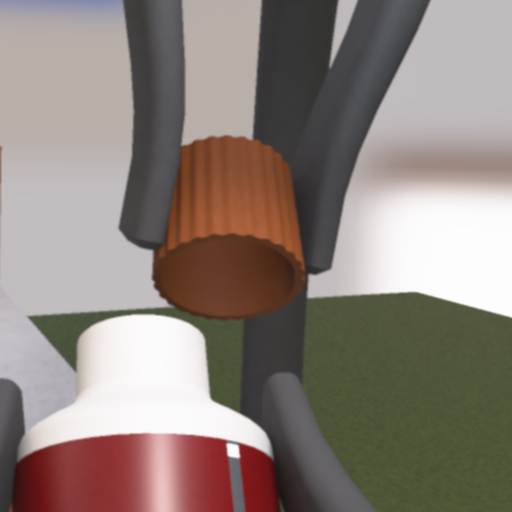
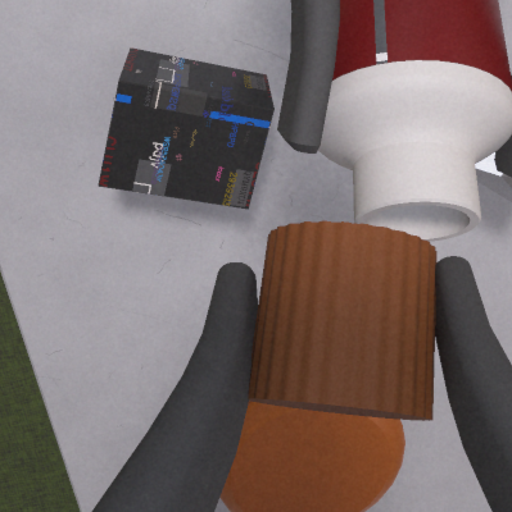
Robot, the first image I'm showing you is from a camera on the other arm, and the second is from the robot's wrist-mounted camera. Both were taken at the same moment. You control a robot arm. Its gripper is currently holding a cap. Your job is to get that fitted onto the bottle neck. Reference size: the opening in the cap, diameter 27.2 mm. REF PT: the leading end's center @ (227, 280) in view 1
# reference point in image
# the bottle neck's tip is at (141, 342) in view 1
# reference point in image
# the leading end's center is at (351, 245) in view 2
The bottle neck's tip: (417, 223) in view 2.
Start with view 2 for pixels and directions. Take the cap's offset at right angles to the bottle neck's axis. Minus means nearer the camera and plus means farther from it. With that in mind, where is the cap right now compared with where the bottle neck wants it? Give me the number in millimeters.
-15.4 mm
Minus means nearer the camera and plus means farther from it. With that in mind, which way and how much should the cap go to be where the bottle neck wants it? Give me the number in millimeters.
+15.4 mm
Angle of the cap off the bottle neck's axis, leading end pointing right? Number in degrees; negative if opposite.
6
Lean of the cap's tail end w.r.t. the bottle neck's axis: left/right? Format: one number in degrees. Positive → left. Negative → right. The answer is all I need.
6
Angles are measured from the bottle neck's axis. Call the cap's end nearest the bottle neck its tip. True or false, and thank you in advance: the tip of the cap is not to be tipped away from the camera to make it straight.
False
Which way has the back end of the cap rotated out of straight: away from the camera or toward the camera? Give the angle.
Away from the camera, 3°
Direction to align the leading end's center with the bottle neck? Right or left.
right
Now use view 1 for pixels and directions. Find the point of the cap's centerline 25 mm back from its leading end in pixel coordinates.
(223, 190)
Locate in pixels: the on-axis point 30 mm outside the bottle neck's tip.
(138, 222)
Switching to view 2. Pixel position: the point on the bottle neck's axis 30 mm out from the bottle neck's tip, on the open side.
(429, 381)
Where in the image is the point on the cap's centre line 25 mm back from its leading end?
(339, 396)
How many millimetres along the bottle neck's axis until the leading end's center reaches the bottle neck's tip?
9.0 mm
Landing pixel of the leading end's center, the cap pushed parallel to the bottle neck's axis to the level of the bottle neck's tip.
(350, 198)
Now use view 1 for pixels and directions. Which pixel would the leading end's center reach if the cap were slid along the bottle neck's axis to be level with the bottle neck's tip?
(232, 321)
